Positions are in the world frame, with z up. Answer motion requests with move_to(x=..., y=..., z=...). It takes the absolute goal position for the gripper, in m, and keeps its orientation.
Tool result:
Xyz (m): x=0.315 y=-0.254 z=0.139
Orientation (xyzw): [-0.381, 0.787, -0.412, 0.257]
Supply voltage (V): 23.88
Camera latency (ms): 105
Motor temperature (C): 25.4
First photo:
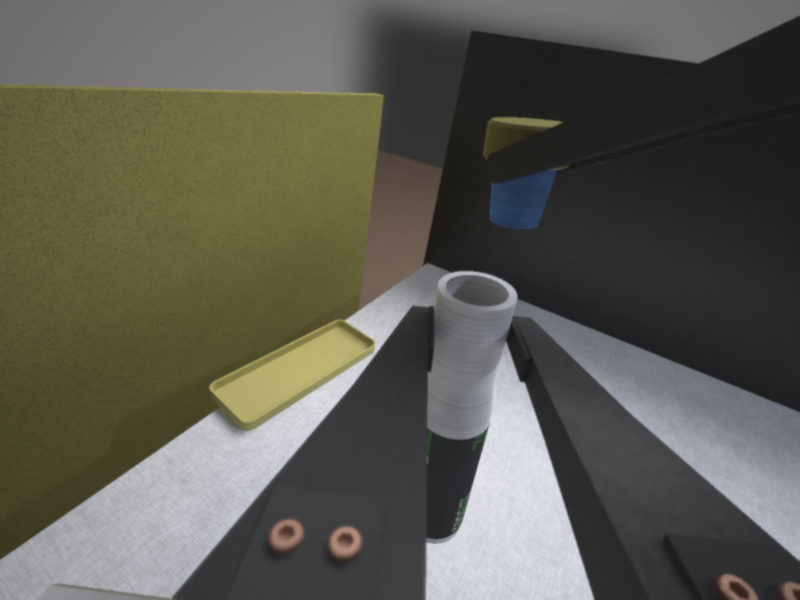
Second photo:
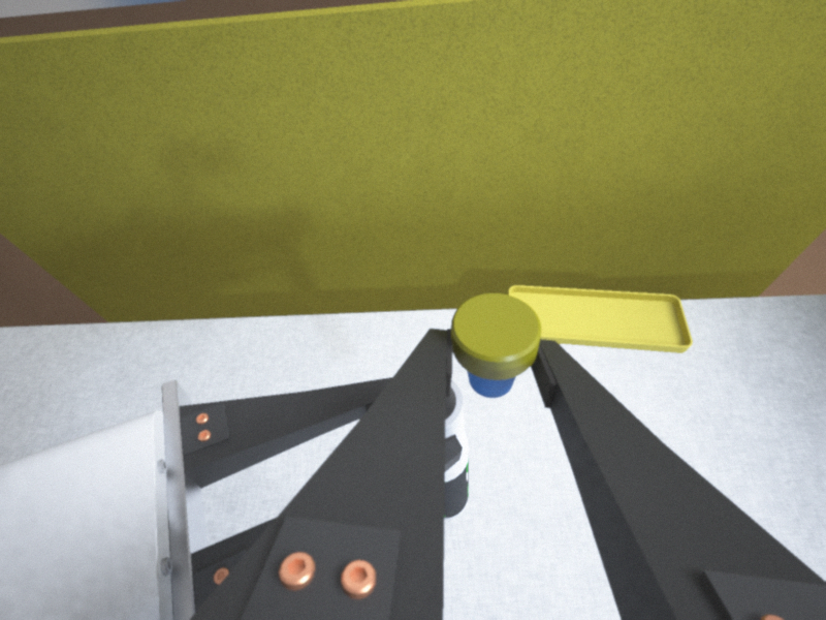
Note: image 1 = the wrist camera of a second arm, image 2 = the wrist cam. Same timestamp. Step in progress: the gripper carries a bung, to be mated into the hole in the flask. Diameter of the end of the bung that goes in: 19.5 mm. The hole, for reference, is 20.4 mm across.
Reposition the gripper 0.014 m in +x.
move_to(x=0.329, y=-0.254, z=0.139)
